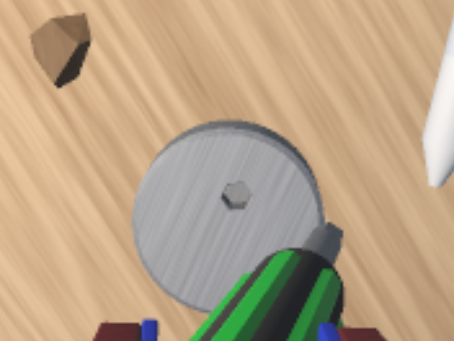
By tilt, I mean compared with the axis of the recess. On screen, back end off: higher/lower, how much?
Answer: Higher, 3°
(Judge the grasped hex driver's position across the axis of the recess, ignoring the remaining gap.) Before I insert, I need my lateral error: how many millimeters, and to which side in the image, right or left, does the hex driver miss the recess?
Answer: 20.7 mm, right
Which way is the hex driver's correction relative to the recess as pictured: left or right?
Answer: Left
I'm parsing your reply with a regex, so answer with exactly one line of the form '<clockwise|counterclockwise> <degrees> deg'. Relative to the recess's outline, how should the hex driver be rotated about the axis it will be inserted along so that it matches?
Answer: clockwise 22 deg
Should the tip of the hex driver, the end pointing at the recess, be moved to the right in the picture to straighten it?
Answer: No
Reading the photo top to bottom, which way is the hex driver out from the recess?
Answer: Toward the bottom
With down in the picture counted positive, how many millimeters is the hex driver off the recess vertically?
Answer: 2.0 mm
